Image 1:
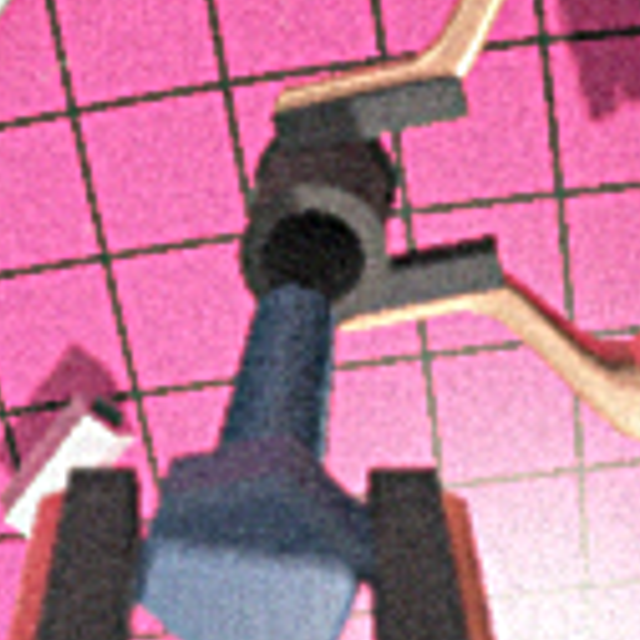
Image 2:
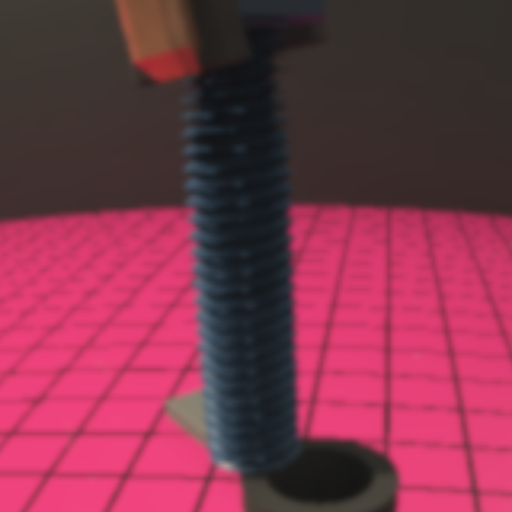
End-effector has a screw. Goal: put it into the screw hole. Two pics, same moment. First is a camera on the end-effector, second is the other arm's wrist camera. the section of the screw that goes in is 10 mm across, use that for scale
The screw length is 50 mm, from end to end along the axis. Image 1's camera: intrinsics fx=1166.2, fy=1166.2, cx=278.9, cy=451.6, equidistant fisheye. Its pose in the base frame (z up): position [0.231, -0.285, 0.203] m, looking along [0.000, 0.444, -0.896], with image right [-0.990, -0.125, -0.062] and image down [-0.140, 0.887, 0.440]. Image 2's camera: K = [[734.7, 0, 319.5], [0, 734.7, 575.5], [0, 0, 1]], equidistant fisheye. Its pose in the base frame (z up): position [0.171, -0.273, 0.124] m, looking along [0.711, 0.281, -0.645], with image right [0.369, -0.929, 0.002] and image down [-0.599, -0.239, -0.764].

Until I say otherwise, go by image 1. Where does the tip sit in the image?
[294, 327]

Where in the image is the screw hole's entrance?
[313, 259]

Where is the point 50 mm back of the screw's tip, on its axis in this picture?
[248, 584]

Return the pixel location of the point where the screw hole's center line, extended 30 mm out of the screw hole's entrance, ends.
[297, 364]

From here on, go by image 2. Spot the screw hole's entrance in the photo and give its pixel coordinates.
[320, 474]

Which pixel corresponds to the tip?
[254, 452]

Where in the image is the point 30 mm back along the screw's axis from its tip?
[238, 165]

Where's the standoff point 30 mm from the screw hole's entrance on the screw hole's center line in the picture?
[320, 175]

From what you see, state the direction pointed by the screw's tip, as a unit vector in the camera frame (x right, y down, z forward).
[0.01, 0.78, 0.63]

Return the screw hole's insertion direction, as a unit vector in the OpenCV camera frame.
[0.00, 0.77, 0.64]

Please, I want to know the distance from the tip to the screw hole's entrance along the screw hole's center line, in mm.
0.5 mm

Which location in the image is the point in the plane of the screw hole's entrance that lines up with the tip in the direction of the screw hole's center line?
[254, 455]

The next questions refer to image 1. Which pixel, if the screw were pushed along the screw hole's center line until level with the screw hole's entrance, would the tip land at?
[294, 326]

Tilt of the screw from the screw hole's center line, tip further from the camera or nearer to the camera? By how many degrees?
Nearer, 1°

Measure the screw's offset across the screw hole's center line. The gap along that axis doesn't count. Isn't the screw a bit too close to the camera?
No

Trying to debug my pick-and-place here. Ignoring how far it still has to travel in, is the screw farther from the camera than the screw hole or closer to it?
Farther
